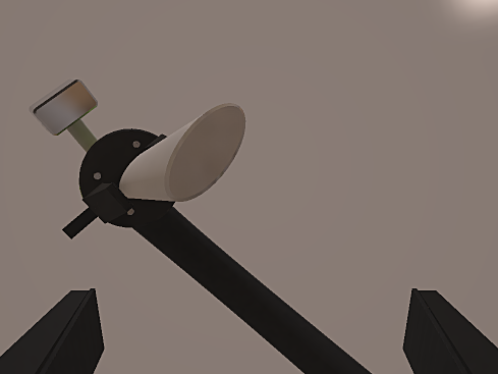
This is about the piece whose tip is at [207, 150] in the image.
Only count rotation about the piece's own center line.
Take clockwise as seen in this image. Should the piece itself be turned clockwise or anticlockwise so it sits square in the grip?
clockwise
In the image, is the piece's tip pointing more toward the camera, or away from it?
toward
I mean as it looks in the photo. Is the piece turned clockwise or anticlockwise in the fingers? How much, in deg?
11° anticlockwise
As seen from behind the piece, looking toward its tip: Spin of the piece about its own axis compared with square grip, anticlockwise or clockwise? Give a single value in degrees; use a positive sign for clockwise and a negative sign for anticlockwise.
11
